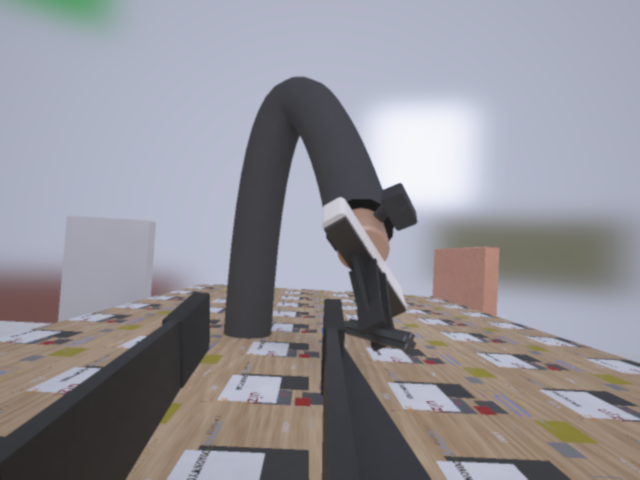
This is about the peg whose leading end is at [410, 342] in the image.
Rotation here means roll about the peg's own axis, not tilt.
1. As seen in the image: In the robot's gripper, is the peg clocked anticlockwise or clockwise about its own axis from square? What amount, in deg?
Anticlockwise, 15 degrees
